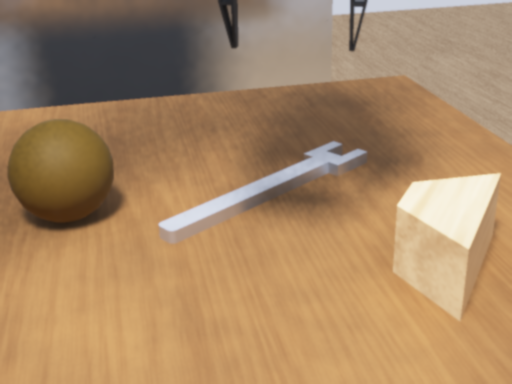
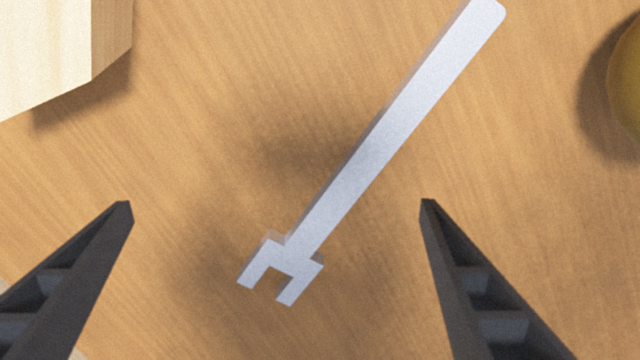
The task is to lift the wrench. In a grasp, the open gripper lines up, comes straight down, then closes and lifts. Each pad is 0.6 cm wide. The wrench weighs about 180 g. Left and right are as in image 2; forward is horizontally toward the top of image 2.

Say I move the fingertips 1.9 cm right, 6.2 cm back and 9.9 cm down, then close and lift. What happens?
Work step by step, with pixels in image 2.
Open fingertips: [277, 200] and [410, 199]
Their height above the table: 1.0 cm
Way in: clear.
Between the pads: nothing. They close 0.2 cm short of it.
Answer: The fingers miss it, and close on air.

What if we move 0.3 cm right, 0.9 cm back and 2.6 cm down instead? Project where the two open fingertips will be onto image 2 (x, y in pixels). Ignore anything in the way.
[185, 183] and [411, 181]

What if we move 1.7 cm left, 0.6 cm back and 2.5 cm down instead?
[104, 176] and [334, 174]
